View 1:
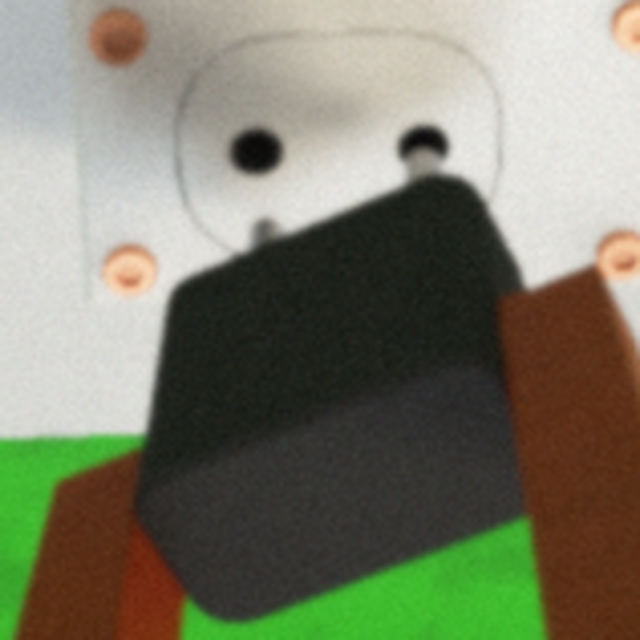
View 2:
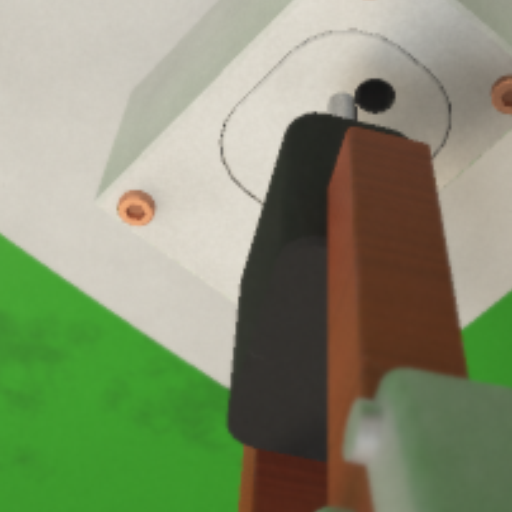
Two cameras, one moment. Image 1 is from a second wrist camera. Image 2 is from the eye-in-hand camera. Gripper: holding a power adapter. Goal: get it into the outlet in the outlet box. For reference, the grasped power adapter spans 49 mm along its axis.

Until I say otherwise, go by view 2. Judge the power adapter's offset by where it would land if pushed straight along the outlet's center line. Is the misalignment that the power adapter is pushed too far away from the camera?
No

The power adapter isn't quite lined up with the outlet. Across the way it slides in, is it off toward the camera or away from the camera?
toward

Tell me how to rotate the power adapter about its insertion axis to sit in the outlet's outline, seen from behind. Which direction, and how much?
Clockwise, 26.2 degrees

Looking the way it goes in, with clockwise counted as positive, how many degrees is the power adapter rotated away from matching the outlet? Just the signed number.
-26.2

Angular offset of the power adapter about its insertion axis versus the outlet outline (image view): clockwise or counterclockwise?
counterclockwise

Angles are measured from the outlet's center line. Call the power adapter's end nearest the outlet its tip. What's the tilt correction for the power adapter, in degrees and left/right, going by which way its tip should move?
2.0° right

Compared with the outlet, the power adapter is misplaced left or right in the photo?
Left

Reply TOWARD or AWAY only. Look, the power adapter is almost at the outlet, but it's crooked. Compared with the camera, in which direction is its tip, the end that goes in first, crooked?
AWAY
